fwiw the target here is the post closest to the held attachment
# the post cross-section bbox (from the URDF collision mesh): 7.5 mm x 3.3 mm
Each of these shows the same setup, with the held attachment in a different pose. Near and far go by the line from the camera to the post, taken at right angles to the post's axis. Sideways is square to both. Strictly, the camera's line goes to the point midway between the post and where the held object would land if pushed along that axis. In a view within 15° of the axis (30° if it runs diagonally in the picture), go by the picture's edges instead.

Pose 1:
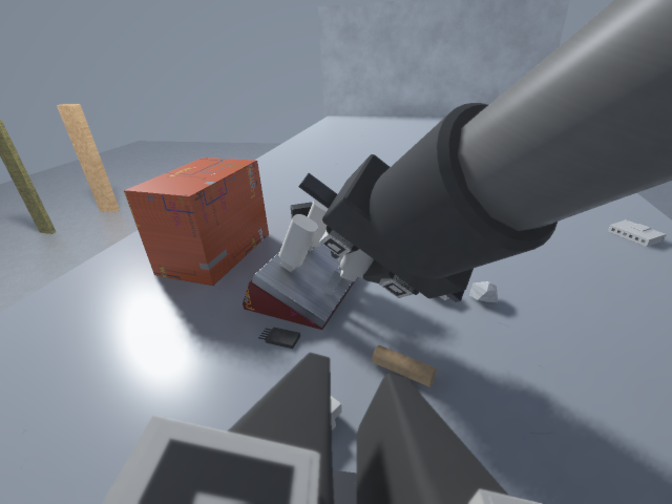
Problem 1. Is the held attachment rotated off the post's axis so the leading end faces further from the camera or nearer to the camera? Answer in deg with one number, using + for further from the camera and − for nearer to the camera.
2
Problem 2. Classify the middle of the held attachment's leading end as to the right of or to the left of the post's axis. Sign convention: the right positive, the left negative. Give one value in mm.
7.0
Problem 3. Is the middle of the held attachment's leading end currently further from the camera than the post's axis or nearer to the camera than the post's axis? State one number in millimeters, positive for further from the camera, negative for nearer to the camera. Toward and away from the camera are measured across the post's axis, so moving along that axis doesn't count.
-0.8
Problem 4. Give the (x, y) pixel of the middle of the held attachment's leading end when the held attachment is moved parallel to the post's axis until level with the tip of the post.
[347, 276]
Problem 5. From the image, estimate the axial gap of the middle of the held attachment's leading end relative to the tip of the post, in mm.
0.3

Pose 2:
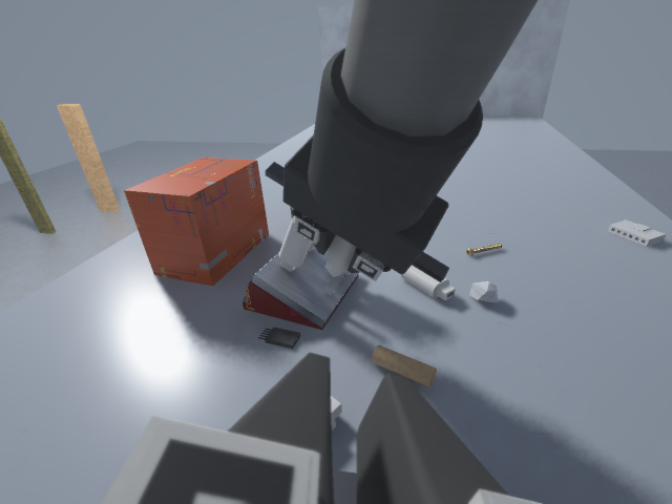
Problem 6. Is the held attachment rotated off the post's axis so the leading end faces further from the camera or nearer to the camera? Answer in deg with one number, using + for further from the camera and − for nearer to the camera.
-3
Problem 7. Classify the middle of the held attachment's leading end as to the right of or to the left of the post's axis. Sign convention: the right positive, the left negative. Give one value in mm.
-5.3
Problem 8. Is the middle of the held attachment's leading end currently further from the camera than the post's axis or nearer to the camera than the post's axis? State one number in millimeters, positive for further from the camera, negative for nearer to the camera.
-7.7
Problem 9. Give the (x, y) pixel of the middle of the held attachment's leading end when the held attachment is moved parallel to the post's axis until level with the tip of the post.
[330, 274]
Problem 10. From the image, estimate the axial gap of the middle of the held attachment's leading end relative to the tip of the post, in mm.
3.4

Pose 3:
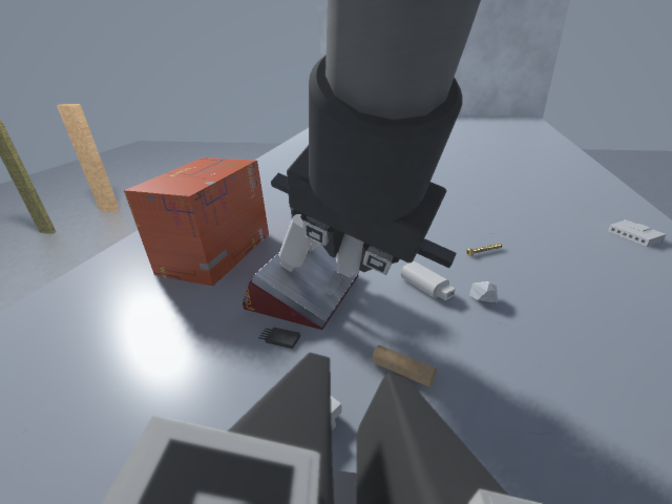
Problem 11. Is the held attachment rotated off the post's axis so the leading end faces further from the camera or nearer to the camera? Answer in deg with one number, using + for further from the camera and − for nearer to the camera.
-2
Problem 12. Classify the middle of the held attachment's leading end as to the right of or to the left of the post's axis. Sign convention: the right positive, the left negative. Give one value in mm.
4.1
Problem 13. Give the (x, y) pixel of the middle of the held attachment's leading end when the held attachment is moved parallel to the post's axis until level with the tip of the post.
[344, 273]
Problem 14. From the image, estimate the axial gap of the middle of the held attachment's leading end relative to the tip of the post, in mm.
0.9

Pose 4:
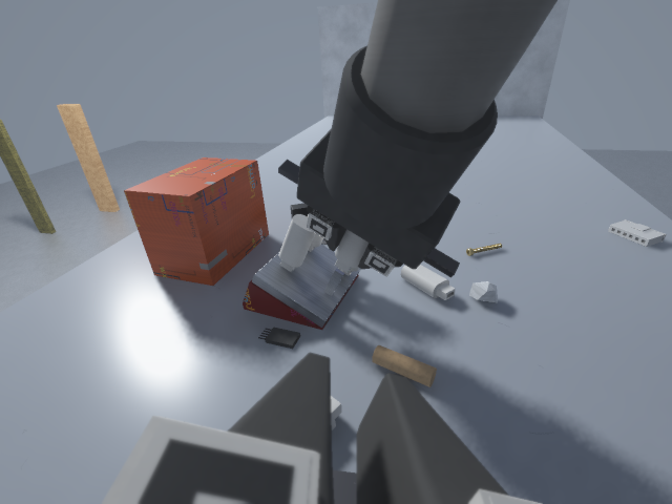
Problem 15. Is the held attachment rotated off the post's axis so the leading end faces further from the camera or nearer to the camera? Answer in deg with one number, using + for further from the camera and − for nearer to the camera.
0
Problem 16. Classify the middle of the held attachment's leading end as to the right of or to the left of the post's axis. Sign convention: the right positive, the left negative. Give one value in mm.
0.0
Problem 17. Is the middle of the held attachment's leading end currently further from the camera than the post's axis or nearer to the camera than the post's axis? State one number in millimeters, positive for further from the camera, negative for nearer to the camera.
0.0
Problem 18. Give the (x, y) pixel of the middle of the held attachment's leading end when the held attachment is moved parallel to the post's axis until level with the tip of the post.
[339, 271]
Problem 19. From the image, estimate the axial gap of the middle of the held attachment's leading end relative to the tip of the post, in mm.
5.4

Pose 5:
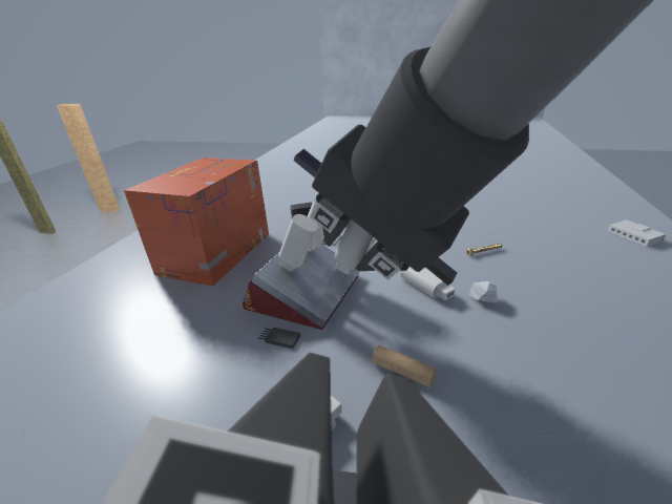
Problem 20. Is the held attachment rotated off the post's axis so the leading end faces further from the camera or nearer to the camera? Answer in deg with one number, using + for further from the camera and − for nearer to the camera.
0
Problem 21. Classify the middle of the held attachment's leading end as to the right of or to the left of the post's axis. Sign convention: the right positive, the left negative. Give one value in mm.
1.1
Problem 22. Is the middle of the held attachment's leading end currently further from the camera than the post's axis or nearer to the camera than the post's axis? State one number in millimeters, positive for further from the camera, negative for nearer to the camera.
0.8
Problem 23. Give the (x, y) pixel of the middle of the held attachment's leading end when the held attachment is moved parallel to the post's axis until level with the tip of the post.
[341, 271]
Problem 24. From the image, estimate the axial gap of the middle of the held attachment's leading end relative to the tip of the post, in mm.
3.0
